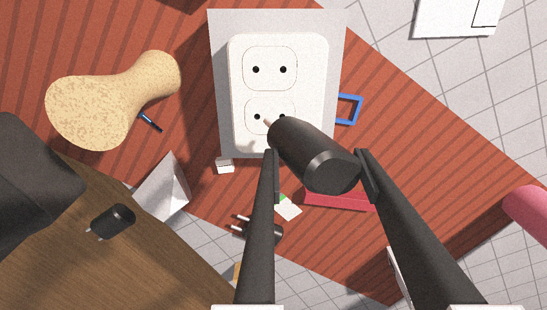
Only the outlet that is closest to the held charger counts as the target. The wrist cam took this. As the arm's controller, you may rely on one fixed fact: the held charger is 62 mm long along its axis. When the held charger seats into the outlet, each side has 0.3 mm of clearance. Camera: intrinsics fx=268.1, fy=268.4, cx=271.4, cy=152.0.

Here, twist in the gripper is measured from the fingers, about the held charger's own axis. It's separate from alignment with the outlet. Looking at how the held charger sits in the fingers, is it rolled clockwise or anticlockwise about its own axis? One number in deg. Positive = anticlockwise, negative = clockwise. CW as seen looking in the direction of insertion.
-26
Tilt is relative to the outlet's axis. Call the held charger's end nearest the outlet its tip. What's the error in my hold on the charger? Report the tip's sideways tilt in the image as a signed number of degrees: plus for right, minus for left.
-23°
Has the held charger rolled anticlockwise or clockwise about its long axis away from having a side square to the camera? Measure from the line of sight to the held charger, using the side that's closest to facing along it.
anticlockwise
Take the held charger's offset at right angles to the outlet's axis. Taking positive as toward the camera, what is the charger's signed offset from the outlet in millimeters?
+8 mm
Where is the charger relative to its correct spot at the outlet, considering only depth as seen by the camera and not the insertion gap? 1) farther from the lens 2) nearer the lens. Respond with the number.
2
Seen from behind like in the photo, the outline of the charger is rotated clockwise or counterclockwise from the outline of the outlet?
clockwise
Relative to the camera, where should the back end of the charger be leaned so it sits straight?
Toward the camera
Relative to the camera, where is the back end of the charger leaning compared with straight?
Away from the camera
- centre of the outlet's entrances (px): (269, 116)
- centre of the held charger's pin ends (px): (278, 124)
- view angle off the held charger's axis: 34°
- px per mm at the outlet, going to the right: 1.3
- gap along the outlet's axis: 35 mm
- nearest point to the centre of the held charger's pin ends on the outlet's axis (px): (269, 136)
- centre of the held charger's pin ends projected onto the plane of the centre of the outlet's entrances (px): (277, 106)
